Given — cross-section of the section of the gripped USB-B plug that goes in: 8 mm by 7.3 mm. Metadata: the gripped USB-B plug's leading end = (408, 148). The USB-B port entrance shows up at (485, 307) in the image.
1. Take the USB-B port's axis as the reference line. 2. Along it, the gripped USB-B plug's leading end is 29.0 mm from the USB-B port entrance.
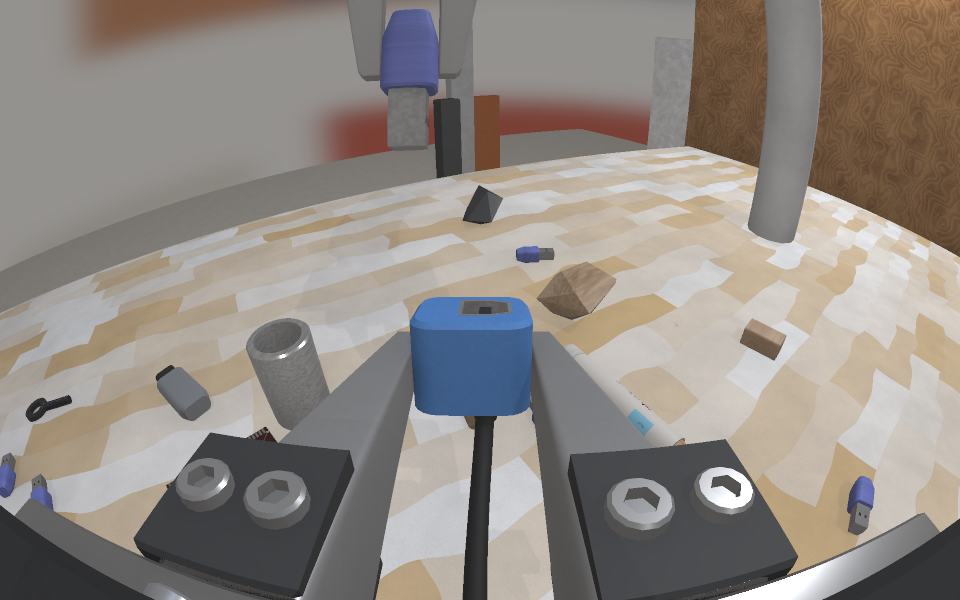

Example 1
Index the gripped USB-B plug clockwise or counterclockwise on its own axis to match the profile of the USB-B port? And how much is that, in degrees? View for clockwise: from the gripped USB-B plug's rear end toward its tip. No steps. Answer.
clockwise, 2°
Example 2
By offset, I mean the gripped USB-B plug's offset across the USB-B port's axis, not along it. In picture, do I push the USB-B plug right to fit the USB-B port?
Yes
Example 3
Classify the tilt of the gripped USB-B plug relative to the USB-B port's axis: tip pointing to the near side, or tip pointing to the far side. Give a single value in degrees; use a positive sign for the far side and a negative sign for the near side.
0
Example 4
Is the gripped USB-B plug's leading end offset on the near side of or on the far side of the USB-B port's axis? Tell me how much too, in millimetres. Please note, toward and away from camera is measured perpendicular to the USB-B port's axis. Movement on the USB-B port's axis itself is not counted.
far side, 16.2 mm
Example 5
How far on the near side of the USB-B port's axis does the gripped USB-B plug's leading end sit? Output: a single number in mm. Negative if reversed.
-16.2
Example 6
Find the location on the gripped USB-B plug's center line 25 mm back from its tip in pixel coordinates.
(411, 34)
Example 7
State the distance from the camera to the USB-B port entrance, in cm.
7.3 cm
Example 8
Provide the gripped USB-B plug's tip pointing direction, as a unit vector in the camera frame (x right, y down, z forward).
[-0.01, 0.97, 0.23]
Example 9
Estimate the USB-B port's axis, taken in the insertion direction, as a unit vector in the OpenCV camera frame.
[0.00, 0.97, 0.24]
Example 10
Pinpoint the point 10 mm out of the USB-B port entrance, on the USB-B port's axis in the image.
(485, 250)
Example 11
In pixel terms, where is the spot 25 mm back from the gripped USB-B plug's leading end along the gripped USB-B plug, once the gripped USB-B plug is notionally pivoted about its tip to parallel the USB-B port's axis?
(410, 34)
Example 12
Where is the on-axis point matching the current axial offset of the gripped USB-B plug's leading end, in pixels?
(485, 137)
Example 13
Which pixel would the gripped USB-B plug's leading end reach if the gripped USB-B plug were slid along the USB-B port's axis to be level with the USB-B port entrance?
(411, 288)
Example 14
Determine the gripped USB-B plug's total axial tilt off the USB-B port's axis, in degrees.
0°
